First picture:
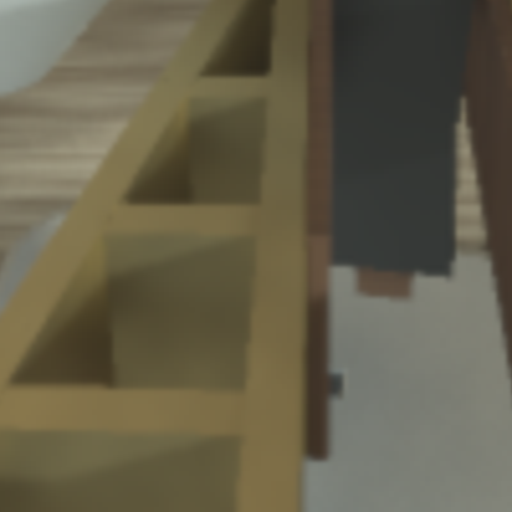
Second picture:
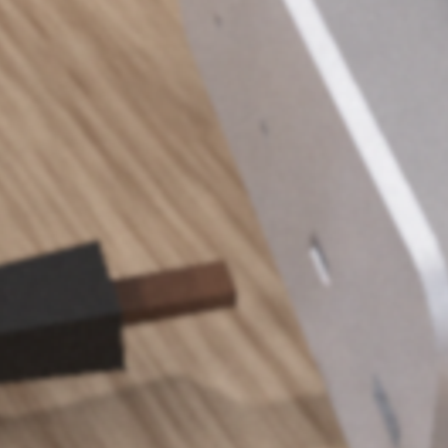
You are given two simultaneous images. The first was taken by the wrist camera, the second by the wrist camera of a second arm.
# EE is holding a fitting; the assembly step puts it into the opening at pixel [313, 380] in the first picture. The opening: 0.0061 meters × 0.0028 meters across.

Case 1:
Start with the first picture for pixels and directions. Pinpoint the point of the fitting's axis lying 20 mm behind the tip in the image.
(388, 197)
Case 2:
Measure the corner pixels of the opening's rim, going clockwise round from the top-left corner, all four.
(287, 363), (343, 371), (341, 397), (283, 389)
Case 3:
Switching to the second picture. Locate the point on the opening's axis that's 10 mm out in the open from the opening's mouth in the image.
(232, 271)
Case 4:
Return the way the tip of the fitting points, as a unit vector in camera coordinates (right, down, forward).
[0.97, -0.18, 0.15]
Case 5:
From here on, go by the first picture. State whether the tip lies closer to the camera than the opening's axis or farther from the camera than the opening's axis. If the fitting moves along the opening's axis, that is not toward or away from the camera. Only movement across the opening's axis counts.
Farther
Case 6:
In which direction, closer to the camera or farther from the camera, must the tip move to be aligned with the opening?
Closer
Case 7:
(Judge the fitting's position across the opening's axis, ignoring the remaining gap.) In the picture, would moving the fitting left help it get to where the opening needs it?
Yes
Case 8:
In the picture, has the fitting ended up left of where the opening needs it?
No
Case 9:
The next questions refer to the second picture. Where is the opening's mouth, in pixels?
(319, 256)
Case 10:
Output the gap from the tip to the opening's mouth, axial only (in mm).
8.5
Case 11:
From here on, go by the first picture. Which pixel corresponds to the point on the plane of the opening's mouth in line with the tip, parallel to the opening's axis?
(380, 318)
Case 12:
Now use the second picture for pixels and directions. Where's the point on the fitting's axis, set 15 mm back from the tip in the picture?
(105, 305)
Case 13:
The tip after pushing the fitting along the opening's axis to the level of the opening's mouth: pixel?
(302, 271)
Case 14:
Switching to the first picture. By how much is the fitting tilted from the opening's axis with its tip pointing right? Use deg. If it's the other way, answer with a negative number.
1
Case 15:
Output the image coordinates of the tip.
(383, 286)
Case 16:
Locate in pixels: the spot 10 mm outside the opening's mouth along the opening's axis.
(313, 345)
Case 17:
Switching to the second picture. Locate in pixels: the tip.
(231, 282)
